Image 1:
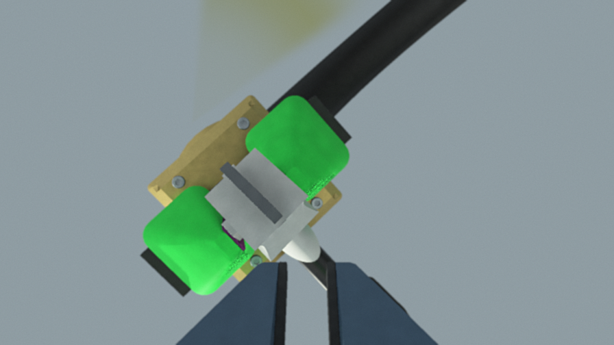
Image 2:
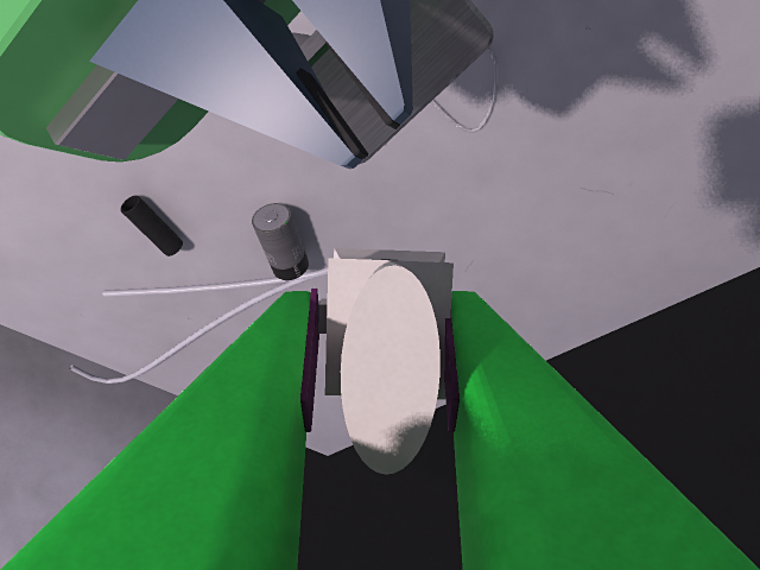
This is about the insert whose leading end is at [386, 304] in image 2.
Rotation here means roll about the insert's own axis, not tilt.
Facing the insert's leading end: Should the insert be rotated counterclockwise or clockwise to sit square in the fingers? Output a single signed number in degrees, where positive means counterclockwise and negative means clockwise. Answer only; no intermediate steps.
-2.2

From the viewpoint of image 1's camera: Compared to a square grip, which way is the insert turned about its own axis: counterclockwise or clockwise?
Counterclockwise
